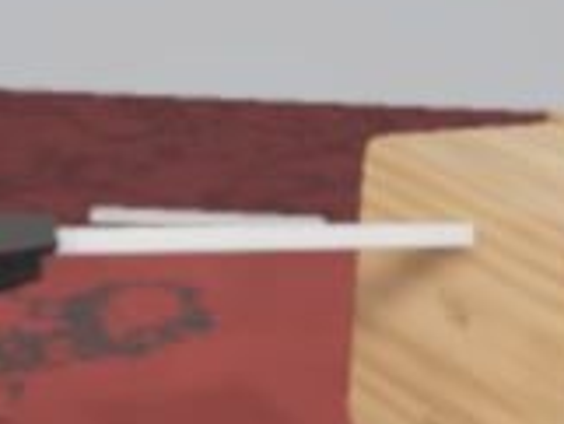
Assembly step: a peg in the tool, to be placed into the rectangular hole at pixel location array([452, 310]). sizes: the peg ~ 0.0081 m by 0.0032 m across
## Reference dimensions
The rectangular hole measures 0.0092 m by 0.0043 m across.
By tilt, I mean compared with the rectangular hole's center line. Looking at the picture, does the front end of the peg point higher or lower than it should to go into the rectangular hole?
lower

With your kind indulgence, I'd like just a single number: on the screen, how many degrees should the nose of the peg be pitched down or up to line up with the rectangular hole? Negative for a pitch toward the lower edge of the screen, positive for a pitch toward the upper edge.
+5°

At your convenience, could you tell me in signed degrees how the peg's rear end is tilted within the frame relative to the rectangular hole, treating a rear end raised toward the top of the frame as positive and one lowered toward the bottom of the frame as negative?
+5°

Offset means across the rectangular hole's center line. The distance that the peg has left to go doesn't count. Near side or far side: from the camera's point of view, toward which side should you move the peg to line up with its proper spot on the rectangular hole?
Far side

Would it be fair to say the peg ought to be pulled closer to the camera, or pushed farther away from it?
pushed

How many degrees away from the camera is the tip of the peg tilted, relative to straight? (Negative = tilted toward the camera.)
-4°

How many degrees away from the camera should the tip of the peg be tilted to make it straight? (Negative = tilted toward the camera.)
4°

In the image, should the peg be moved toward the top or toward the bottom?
Bottom

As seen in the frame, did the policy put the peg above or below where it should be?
Above

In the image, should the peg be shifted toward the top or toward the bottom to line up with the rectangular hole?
Toward the bottom
